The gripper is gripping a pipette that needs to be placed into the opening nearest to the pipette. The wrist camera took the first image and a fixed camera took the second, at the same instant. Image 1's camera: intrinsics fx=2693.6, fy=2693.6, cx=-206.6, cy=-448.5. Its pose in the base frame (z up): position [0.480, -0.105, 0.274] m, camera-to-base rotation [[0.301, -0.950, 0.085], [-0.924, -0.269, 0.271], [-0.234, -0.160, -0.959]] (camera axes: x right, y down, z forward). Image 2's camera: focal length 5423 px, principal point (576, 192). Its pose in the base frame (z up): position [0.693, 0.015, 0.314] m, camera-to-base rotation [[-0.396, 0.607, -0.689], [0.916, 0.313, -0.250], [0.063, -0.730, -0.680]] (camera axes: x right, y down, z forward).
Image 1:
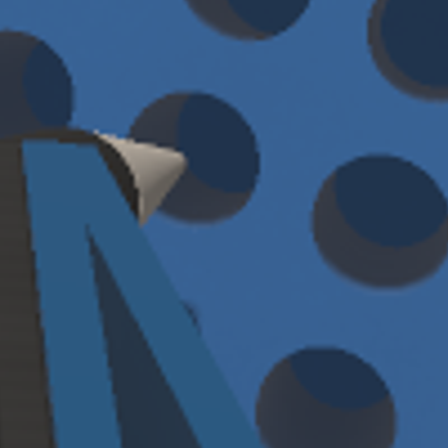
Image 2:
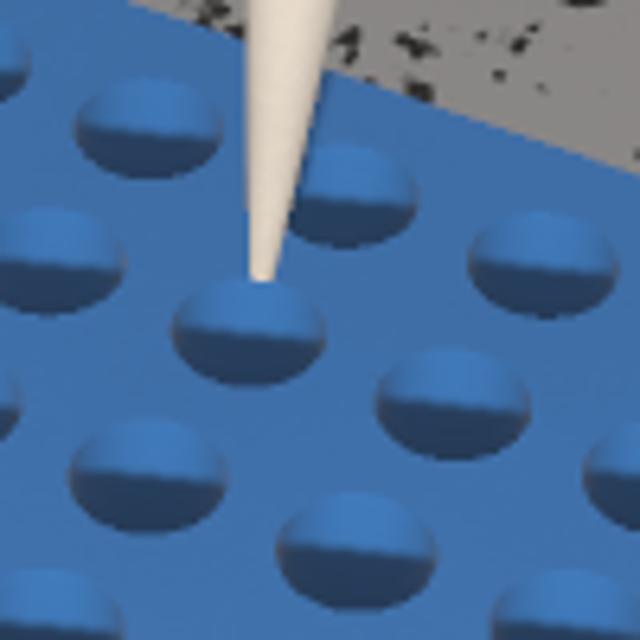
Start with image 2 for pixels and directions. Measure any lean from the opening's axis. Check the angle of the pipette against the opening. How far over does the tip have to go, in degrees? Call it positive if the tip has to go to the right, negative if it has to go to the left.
+3.1°
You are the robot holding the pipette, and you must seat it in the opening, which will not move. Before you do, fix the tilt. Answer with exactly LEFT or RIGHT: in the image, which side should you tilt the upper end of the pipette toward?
LEFT
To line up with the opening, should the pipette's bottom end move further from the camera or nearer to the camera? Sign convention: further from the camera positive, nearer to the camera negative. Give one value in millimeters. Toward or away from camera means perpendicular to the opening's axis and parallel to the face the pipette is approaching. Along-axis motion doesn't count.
+0.1
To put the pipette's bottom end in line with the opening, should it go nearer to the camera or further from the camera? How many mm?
0.1 mm further
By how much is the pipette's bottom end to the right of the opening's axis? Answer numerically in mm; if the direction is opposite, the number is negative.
+0.7
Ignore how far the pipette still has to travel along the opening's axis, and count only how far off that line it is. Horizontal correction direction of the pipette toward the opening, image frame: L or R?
L
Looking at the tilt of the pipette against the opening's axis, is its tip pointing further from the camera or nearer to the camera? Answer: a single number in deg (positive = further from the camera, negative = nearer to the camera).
+0.4
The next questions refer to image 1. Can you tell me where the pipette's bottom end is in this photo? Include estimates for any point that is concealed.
(174, 163)
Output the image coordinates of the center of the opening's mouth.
(191, 160)
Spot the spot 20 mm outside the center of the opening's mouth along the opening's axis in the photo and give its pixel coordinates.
(164, 176)
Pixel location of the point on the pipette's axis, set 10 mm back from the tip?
(152, 171)
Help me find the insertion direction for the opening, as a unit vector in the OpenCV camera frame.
[0.23, 0.16, 0.96]
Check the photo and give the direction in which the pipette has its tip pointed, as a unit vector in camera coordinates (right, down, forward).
[0.29, 0.16, 0.94]
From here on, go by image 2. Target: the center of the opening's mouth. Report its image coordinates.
(248, 332)
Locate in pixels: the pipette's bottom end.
(261, 272)
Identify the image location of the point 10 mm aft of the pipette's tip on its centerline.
(274, 159)
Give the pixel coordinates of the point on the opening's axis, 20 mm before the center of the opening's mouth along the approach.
(256, 104)
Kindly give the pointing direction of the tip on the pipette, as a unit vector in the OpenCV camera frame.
[-0.12, 0.72, 0.68]
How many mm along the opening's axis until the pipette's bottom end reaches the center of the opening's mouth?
5.6 mm
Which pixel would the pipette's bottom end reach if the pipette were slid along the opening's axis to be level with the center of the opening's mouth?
(259, 333)
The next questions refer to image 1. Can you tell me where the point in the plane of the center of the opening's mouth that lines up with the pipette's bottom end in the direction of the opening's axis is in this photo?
(181, 159)
